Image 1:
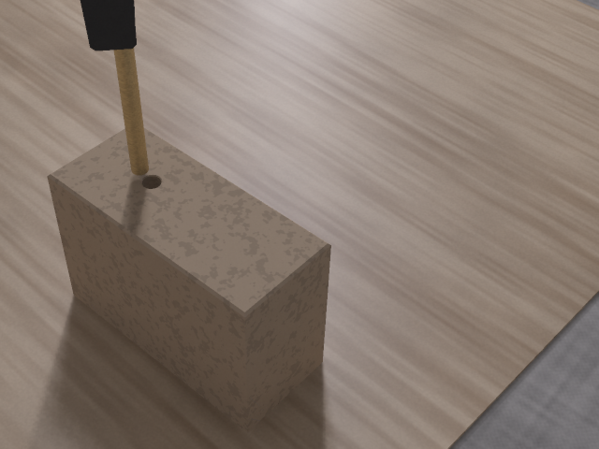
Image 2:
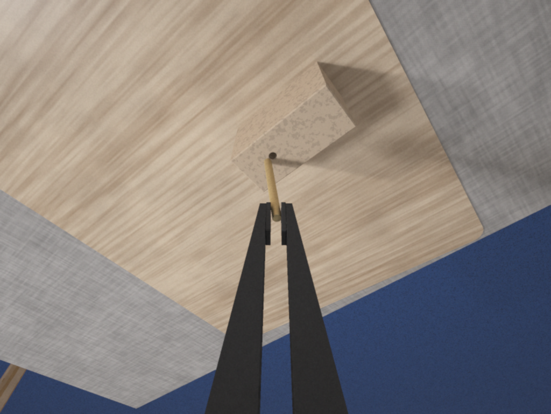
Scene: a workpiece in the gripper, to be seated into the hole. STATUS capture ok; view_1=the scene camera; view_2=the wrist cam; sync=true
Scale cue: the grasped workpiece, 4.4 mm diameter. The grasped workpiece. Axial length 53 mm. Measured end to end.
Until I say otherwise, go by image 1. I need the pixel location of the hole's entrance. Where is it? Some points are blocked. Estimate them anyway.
(151, 181)
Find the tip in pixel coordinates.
(140, 169)
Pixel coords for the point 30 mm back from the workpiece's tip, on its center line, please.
(127, 79)
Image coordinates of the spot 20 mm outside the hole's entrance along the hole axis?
(144, 118)
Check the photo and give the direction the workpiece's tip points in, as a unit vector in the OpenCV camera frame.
[-0.04, 0.64, 0.77]
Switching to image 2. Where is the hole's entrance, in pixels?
(273, 156)
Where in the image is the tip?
(267, 161)
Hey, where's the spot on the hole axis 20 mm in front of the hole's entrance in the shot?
(272, 174)
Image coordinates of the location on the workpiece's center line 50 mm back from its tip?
(276, 214)
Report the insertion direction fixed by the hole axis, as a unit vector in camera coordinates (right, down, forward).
[0.00, -0.60, 0.80]
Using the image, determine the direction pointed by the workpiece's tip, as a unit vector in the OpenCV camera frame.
[-0.10, -0.60, 0.79]
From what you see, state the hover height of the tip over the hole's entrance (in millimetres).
1.6 mm
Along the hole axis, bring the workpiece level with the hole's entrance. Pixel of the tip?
(267, 160)
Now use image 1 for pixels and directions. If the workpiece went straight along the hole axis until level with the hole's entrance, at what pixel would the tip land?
(140, 174)
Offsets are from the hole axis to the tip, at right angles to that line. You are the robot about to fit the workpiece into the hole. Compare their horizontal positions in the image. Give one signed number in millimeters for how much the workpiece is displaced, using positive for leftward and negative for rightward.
+2.5 mm
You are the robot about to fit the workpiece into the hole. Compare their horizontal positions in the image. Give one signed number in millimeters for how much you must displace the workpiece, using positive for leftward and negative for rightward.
-2.5 mm
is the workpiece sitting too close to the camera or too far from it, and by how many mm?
too far from the camera, 3.2 mm
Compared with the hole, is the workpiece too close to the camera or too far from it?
Too far
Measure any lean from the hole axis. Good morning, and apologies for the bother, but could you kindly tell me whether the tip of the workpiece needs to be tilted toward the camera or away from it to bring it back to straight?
Toward
